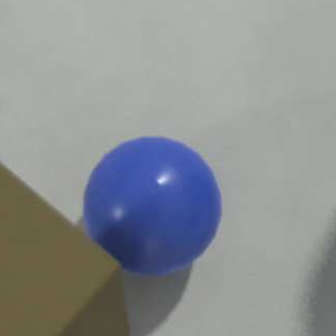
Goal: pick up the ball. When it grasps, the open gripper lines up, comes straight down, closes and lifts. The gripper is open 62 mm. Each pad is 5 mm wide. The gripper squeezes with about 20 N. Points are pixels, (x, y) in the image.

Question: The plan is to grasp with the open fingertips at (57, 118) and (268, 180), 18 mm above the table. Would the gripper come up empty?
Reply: Yes.
